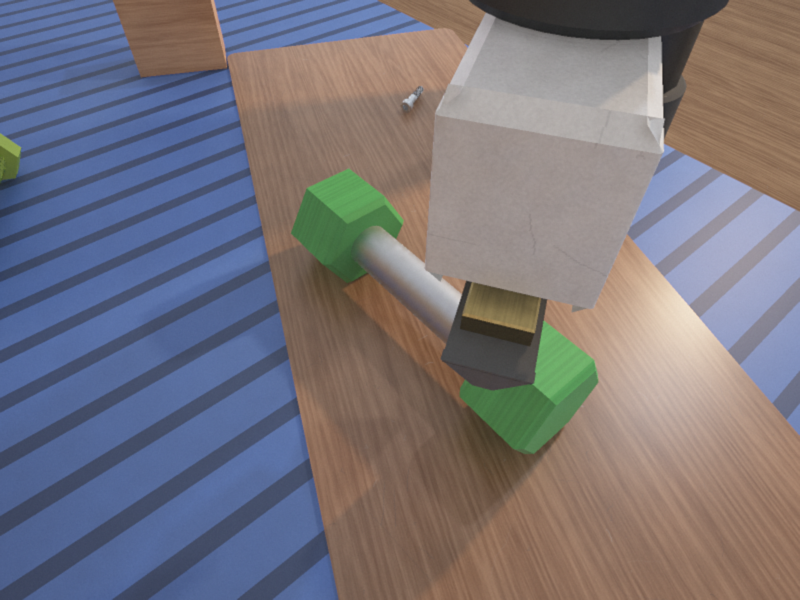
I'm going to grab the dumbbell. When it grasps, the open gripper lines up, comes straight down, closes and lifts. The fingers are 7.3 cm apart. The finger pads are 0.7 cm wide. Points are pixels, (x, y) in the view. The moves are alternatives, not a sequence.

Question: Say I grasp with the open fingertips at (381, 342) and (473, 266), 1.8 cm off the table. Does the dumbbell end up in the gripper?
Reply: Yes.

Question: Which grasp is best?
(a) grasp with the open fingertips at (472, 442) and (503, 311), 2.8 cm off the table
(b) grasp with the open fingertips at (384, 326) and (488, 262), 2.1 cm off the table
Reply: (b)

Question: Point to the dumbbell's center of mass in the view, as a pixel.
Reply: (427, 296)

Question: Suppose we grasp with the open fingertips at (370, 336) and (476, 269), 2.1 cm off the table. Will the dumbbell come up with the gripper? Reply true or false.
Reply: true
